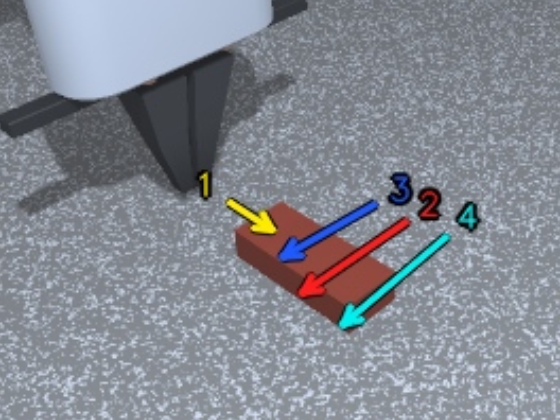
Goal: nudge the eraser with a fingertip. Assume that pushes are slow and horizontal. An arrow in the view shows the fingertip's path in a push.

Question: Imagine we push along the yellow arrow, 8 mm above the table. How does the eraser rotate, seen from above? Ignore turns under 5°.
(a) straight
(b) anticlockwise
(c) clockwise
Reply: a
